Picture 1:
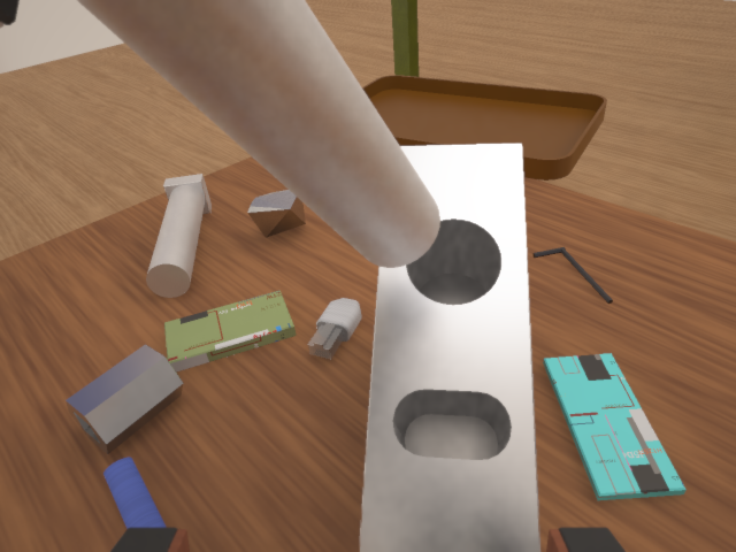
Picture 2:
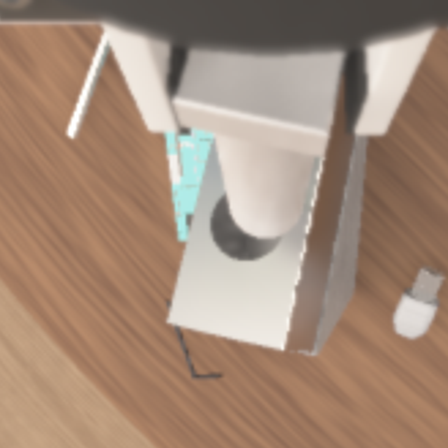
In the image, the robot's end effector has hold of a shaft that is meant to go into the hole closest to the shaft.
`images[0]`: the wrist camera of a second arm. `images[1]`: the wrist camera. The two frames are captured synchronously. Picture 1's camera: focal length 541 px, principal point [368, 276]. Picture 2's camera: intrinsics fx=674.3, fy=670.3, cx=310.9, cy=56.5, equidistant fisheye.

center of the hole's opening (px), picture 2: [247, 222]
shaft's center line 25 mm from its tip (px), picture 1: [356, 178]
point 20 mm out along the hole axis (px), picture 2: [229, 209]
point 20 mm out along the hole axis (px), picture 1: [453, 229]
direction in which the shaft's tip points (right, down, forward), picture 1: [0.40, 0.33, 0.85]
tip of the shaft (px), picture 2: [266, 202]
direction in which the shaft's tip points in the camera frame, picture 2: [-0.06, 0.44, 0.90]
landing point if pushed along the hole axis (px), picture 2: [287, 220]
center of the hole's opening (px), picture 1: [453, 260]
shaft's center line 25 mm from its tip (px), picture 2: [266, 181]
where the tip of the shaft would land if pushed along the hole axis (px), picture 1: [404, 268]
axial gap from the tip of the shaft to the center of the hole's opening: 27.8 mm
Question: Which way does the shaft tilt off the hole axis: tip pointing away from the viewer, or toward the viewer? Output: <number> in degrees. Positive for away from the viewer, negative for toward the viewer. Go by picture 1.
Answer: 1
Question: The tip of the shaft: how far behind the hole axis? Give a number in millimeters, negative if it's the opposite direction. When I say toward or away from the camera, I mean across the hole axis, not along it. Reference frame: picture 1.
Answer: -1.5
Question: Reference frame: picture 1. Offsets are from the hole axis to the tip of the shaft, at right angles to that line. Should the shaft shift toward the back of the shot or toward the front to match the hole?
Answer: Toward the back
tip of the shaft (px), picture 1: [396, 225]
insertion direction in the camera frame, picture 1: [0.13, 0.39, 0.91]
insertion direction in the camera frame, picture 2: [0.21, 0.43, 0.88]
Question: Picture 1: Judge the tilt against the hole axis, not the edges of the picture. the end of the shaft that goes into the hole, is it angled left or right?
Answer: right
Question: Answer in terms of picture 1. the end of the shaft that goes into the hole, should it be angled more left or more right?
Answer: left
